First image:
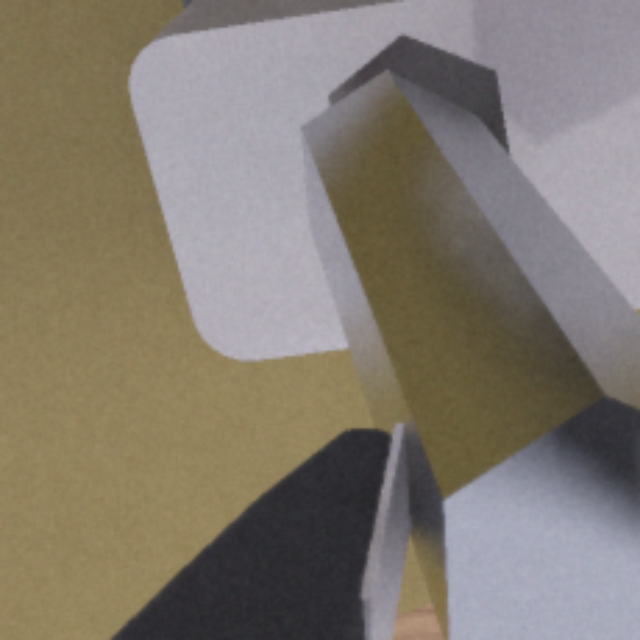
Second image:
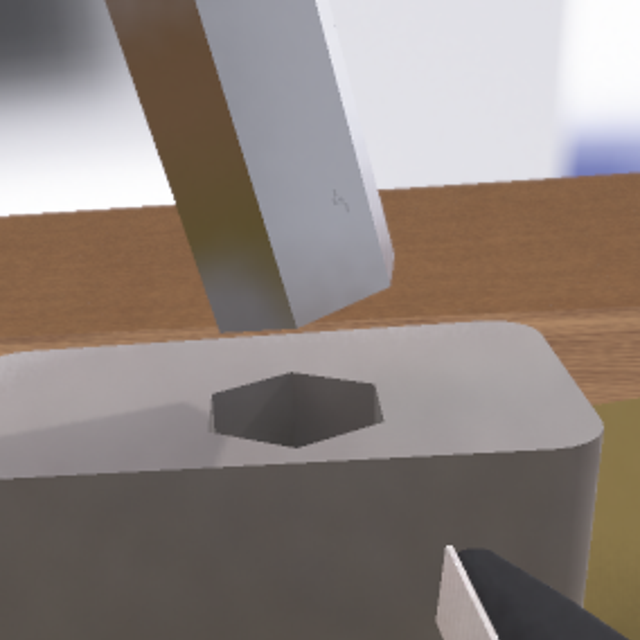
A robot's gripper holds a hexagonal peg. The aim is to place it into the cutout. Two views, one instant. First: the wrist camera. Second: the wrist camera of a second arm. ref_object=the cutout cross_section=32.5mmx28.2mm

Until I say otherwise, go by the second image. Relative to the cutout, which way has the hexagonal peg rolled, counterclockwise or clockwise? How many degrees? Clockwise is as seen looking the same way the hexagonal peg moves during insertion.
8 degrees clockwise
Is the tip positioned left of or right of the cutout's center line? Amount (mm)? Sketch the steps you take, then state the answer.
Tip at [308, 293], cutout at [293, 407]
Gap along the axis ≈ 19.1 mm
Pushed straight in, it lands at [311, 406]
Its miss has a component of 17.8 px right
Scale that way ≈ 6.04 px/mm
Offset = 17.8 / 6.04 = 2.9 mm
Answer: 2.9 mm right
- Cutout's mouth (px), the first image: [420, 131]
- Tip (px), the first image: [392, 169]
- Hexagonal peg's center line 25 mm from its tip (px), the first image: [419, 219]
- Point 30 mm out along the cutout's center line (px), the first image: [404, 189]
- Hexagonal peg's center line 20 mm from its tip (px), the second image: [270, 168]
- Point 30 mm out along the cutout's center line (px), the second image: [286, 225]
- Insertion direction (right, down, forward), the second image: [0.09, 0.87, 0.49]
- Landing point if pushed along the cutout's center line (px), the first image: [403, 134]
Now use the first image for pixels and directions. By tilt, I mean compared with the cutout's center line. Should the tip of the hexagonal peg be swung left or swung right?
It should be swung right.
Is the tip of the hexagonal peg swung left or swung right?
It's swung left.
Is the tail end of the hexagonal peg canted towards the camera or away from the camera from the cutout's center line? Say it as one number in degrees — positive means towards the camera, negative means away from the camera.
+6
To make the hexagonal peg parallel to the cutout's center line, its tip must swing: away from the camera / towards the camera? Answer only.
Towards
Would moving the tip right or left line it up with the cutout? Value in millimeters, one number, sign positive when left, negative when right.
-2.6
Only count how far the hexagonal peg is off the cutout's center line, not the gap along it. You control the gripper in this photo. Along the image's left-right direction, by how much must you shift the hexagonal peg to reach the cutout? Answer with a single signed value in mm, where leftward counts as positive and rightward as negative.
-2.6 mm
